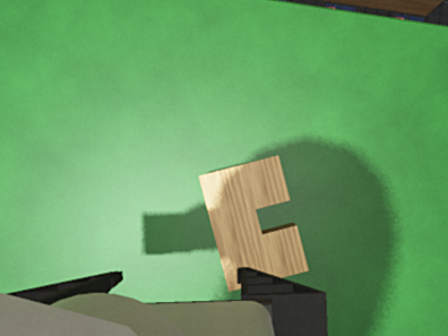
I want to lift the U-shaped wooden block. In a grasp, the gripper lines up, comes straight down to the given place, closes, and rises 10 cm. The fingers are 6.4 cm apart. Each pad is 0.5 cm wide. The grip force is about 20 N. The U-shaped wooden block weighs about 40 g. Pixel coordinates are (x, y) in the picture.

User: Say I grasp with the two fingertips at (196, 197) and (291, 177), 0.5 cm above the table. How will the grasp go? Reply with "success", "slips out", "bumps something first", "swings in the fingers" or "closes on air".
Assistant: success
